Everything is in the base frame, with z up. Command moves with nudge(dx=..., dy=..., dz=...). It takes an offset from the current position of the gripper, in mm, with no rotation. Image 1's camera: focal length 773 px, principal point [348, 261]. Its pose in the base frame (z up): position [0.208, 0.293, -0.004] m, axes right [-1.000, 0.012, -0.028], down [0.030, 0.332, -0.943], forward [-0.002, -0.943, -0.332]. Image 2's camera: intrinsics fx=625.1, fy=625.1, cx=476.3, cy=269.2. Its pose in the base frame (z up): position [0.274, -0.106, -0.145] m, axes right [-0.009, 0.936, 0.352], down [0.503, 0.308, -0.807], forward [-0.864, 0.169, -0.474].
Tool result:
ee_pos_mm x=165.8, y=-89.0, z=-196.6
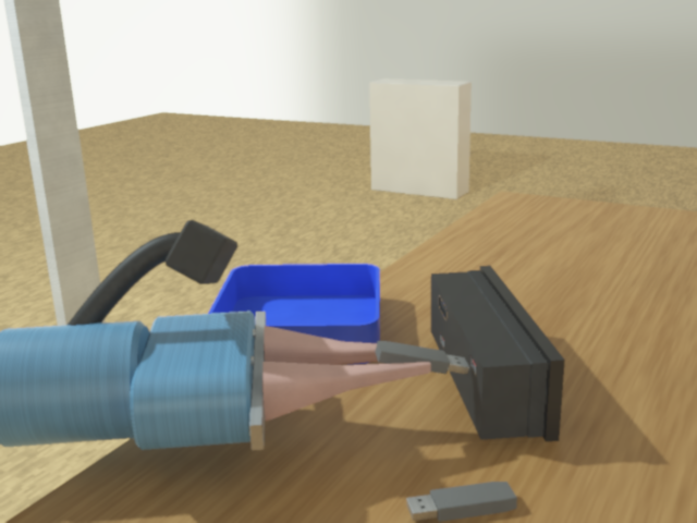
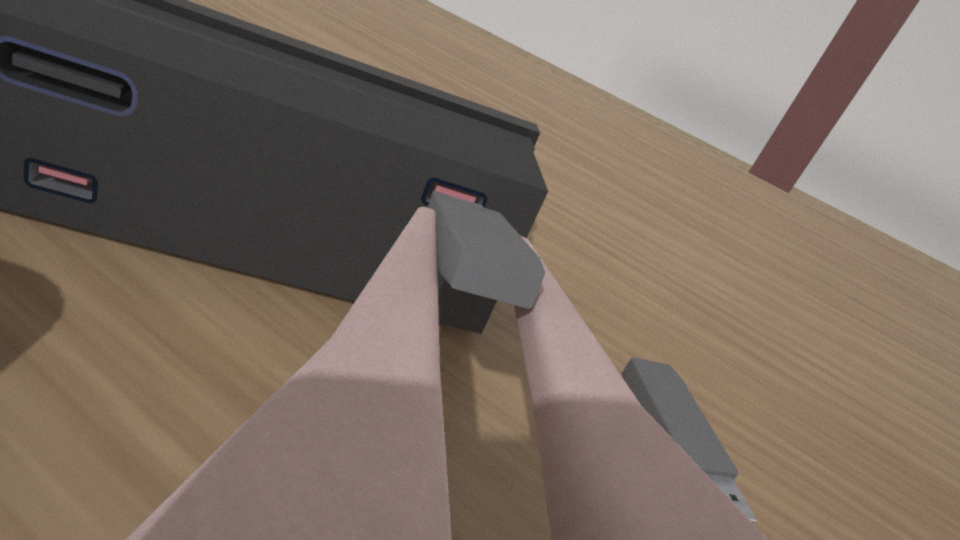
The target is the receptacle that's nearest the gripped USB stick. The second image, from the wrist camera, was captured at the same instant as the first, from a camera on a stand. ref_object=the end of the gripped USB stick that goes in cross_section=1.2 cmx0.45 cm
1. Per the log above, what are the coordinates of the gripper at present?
x=165.8, y=-89.0, z=-196.6
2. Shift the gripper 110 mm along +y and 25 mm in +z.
nudge(dx=0.0, dy=110.0, dz=25.0)
